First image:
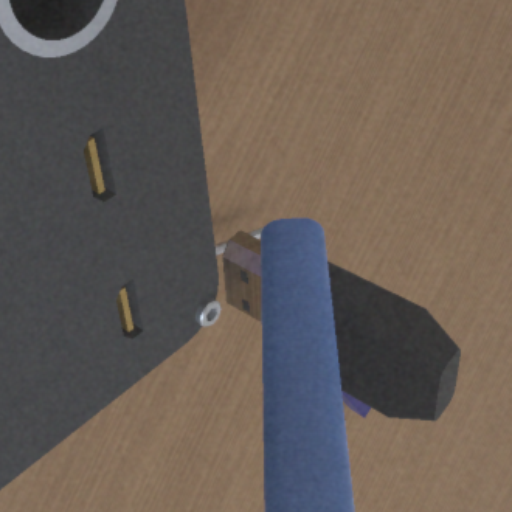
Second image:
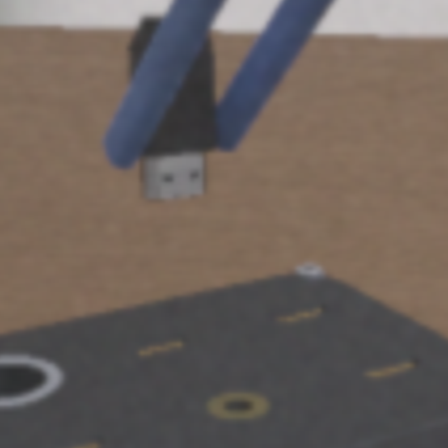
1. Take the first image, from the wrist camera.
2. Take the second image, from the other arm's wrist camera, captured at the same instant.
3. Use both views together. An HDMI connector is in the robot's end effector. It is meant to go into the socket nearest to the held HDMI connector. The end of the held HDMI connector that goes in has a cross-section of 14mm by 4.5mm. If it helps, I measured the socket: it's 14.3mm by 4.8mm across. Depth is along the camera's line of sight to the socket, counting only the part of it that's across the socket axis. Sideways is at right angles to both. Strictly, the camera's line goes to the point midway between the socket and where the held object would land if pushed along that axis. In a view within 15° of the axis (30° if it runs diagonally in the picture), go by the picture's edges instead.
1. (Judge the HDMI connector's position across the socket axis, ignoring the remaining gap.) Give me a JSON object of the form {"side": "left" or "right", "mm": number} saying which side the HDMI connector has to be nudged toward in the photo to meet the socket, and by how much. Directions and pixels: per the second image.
{"side": "left", "mm": 5.1}
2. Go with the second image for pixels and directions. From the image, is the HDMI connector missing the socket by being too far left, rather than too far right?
No
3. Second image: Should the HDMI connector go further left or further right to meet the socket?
left
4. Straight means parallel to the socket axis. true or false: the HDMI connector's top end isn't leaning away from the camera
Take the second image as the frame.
false
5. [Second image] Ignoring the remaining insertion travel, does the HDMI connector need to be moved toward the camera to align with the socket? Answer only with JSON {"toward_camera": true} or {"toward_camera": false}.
{"toward_camera": true}
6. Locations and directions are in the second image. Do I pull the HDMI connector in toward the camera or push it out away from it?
Pull it in toward the camera, 2.3 mm.
